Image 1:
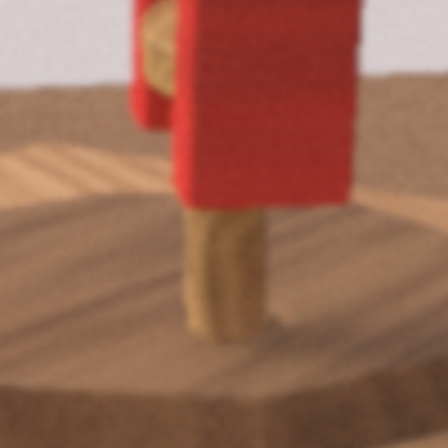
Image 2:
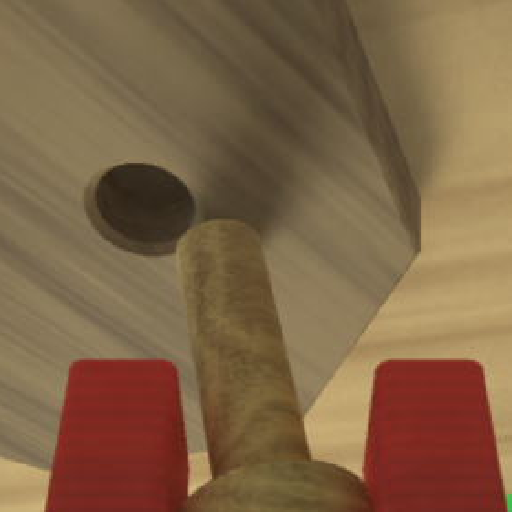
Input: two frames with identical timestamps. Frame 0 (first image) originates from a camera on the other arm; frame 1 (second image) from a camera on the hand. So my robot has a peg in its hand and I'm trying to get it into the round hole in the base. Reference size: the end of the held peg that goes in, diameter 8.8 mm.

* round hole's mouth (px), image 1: [240, 315]
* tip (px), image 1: [227, 326]
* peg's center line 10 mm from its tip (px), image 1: [226, 247]
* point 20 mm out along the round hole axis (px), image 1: [241, 141]
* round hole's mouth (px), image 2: [143, 210]
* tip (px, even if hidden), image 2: [217, 246]
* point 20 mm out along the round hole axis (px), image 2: [104, 360]
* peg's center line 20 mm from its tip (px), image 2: [249, 405]
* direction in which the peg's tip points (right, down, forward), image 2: [-0.17, -0.83, 0.52]
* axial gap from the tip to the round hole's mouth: 1.1 mm
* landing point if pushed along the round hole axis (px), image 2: [218, 238]
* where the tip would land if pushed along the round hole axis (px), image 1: [227, 336]
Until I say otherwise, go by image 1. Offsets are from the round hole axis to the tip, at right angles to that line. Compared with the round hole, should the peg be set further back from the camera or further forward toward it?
Further back
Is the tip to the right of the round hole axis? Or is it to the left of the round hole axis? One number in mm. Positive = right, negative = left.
-1.4
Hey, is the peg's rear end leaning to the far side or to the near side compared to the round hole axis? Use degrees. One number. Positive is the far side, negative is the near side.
-16
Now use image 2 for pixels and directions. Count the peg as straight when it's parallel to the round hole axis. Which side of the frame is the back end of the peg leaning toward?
Right
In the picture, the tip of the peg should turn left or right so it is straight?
right
